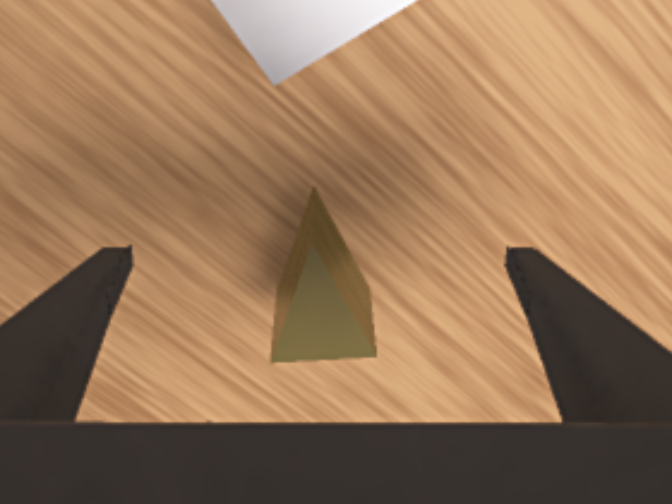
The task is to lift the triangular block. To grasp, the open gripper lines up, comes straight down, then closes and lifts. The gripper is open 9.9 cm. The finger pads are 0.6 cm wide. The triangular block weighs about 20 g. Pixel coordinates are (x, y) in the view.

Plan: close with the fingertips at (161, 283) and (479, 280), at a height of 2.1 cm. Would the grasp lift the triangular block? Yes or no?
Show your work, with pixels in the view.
Way in: clear.
The fingers overlap it by 0.9 cm from their tips.
Width at the pads: 1.8 cm
Once gripped, the pads press on it about 20° from head-on.
Weight: about 20 g
Center of mass: (319, 288), 0.8 cm horizontally from the middle of where it's gripped
The pads can hold that.
Answer: Yes
